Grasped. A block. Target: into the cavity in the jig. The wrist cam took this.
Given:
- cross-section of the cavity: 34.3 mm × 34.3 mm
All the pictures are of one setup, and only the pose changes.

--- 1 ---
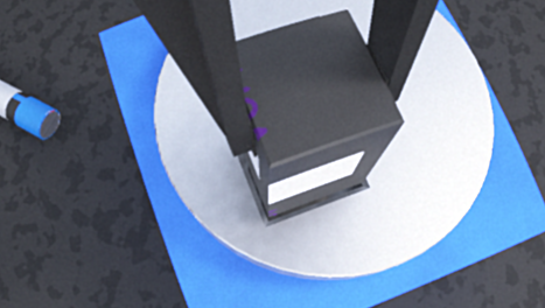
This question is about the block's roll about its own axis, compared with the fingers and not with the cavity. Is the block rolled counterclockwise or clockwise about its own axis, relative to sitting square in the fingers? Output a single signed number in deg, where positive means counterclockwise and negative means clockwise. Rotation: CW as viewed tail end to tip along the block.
0

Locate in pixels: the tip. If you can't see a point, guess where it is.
(297, 154)

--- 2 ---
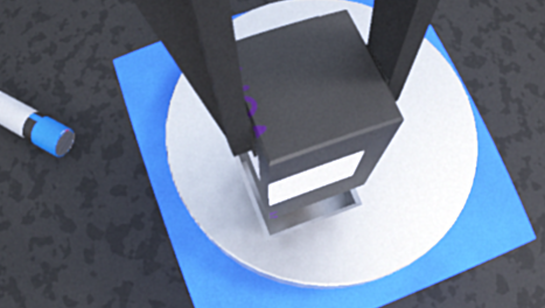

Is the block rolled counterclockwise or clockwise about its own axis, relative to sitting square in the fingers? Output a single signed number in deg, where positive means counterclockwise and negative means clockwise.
0

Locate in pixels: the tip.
(298, 157)

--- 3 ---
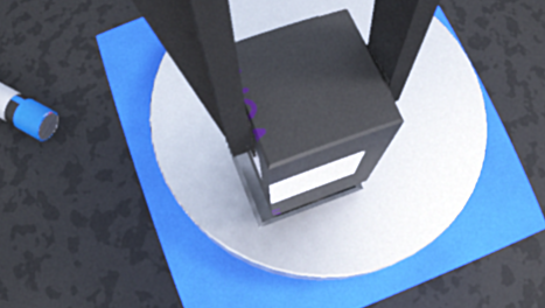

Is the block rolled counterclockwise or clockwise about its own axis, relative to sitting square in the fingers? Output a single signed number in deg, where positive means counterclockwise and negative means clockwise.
0

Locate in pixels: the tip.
(301, 153)

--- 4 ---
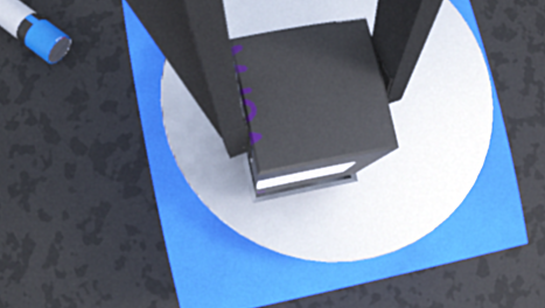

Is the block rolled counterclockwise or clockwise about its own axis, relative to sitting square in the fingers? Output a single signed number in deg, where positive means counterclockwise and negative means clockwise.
-9

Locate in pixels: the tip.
(295, 135)

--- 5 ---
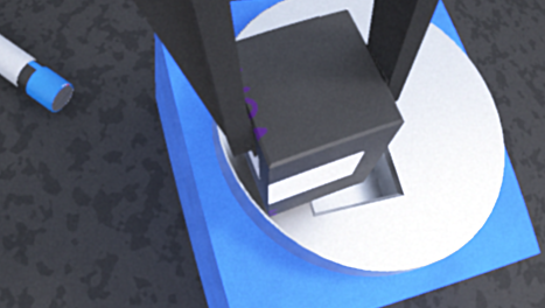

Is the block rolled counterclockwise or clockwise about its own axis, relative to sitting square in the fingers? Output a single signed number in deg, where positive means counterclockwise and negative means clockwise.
0

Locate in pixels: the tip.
(297, 154)

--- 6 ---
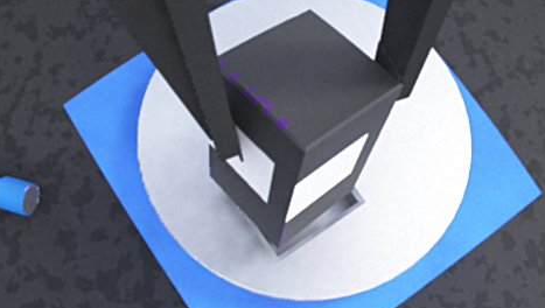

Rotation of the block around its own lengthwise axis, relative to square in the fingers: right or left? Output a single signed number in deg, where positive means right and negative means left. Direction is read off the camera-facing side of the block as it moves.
+21

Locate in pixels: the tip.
(281, 183)

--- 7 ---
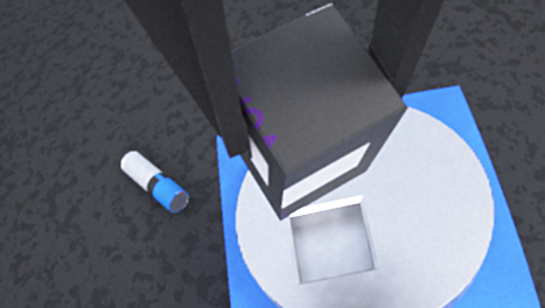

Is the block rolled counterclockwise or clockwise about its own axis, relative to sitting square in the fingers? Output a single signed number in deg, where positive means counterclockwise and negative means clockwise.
+10

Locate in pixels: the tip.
(297, 154)
